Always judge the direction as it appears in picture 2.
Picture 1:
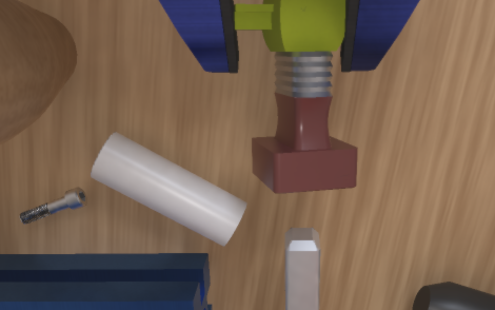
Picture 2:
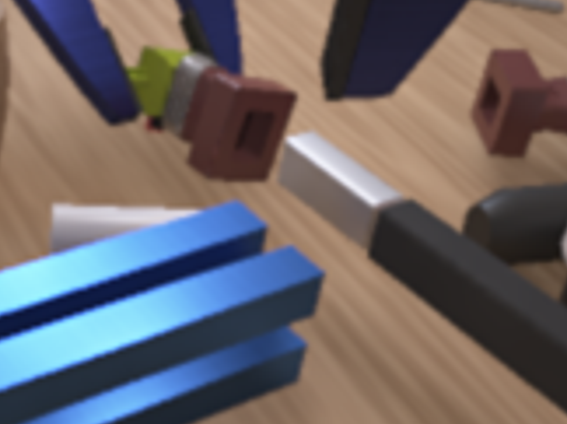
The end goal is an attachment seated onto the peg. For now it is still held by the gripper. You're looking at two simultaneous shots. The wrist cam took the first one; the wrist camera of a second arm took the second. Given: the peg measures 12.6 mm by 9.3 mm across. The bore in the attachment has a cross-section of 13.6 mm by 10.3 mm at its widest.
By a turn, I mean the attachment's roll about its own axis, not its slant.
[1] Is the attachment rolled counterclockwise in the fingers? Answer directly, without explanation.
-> no
